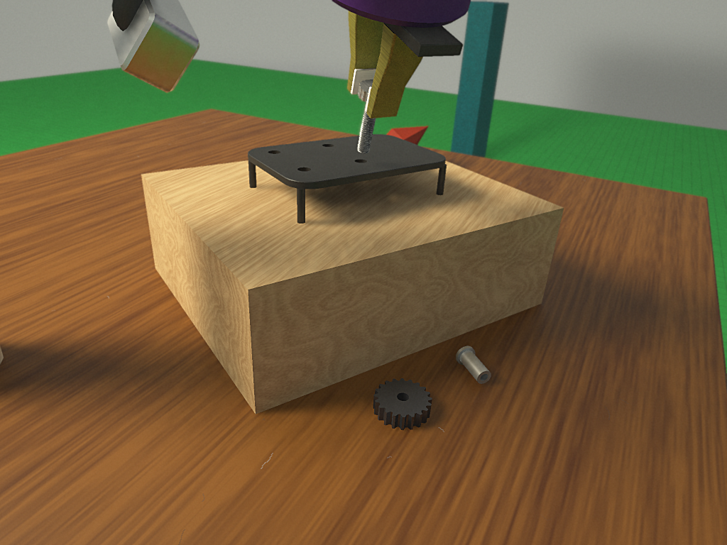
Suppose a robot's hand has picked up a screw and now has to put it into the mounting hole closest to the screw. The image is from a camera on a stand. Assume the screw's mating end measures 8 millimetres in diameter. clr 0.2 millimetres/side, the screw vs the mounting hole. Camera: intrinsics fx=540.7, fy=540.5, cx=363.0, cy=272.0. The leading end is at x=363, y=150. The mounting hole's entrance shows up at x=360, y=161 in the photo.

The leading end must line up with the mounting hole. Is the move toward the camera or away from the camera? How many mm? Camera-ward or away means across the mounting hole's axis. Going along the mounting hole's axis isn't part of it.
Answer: Can't tell exactly from this view: probably between 4.0 mm away and 14.0 mm away. A closer look or another angle would help.
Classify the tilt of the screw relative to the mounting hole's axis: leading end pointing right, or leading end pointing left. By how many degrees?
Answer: 7° left
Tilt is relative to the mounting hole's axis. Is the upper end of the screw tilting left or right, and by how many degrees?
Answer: Right, 7 degrees
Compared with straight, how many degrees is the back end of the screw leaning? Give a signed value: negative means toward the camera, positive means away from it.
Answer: -17°
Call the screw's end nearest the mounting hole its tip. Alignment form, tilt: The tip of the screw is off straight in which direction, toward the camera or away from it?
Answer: The tip is off straight by 17° away from the camera.
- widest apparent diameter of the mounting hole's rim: 13 px
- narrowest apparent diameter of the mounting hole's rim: 4 px
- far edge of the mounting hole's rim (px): x=360, y=159
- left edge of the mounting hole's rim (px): x=354, y=160
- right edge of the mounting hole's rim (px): x=367, y=161
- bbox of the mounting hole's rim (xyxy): [354, 159, 367, 162]
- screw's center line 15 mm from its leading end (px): x=367, y=129
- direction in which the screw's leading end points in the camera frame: [-0.17, 0.69, 0.70]
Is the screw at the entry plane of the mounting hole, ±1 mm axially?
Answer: no
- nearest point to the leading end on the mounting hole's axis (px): x=361, y=147
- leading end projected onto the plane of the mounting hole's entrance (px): x=362, y=164
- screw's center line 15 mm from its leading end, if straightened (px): x=364, y=126
